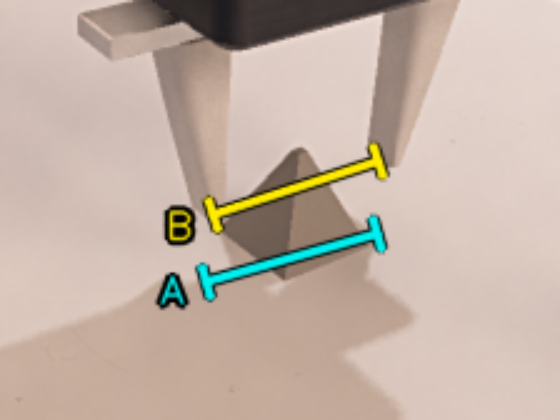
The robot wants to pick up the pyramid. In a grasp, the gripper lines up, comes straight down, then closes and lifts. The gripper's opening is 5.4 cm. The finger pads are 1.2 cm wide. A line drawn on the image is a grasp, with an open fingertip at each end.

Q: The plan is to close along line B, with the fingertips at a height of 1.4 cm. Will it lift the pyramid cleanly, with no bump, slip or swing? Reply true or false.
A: true
